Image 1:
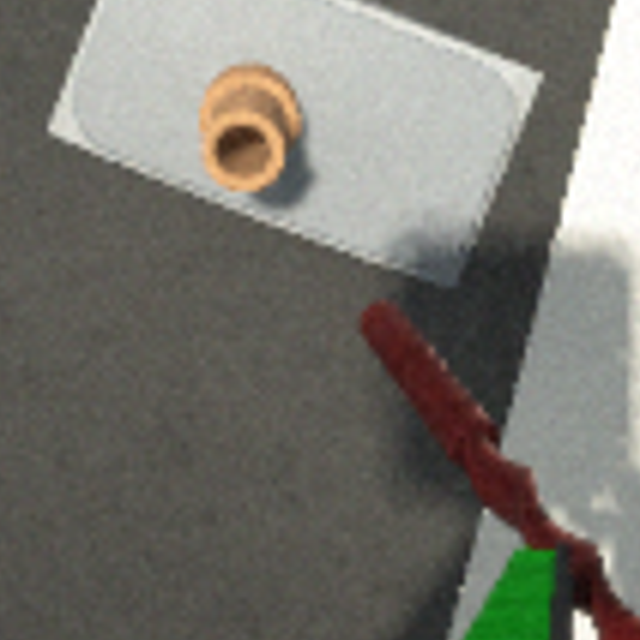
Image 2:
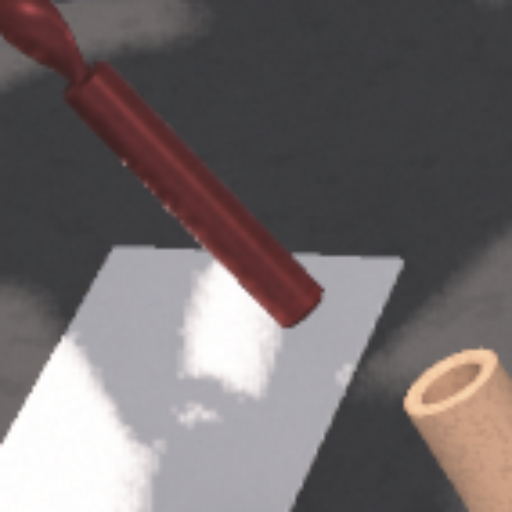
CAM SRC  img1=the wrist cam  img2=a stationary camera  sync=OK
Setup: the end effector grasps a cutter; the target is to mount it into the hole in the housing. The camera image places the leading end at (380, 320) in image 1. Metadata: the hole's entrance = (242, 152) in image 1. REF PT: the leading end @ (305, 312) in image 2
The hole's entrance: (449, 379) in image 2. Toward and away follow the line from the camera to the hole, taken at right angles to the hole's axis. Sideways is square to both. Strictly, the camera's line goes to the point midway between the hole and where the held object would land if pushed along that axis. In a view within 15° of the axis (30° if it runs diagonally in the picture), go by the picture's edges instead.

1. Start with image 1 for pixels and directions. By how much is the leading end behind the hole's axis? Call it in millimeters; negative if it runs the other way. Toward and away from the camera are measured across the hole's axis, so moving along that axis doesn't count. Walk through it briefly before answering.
Image 1: leading end at (380, 320), hole at (242, 152)
Image 2: leading end at (305, 312), hole at (449, 379)
Let g be the gap along the axis, d the offset away from image 1's camera, and s the offset to the right in image 1
s ≈ 20.3 mm
In image 1 it looks 22.0 mm out along the axis: 0.22 g + 0.95 d - 0.2 s = 22.0
In image 2 it looks 17.3 mm out along the axis: 0.91 g + 0.38 d + 0.13 s = 17.3
Solving: g = 5.2 mm, d = 26.2 mm
=> 26.2
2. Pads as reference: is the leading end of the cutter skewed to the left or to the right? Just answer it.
Left
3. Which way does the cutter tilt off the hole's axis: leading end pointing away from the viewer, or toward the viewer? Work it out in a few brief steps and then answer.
Leading end at (380, 320)
50 mm back along its center line: (499, 476)
If it were straight, that would be at (404, 451)
The difference has a component of 35.2 px away from the viewer
At about 7.09 px/mm, that's 35.2 / 7.09 = 5.0 mm
Its back end leans asin(5.0 / 50) = 6° that way, so its leading end points toward the viewer
=> Toward
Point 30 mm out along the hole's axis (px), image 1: (233, 200)
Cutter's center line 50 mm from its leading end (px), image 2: (37, 30)
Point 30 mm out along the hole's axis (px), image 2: (328, 186)
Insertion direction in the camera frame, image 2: [0.43, 0.80, 0.43]
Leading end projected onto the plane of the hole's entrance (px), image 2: (325, 342)
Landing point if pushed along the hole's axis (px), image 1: (378, 309)
